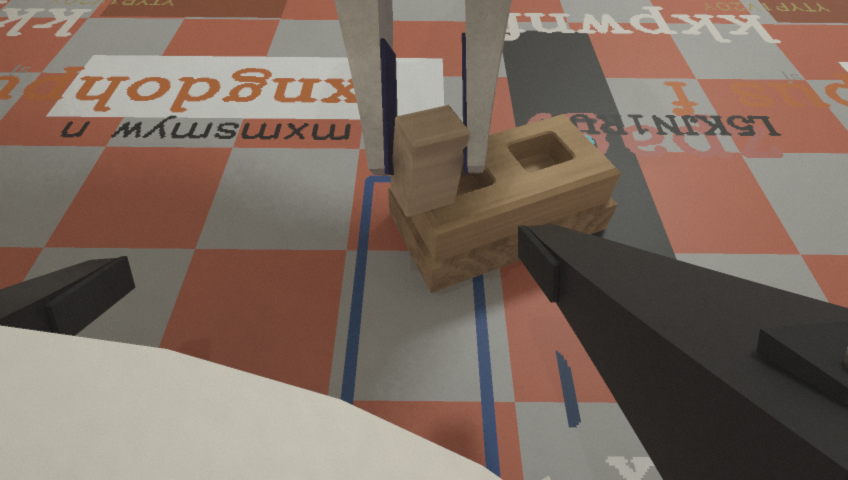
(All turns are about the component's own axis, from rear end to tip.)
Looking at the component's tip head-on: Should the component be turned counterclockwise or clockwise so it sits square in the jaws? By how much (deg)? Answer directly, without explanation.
30 deg counterclockwise
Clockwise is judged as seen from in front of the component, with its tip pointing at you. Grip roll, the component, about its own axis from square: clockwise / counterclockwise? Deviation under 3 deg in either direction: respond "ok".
clockwise
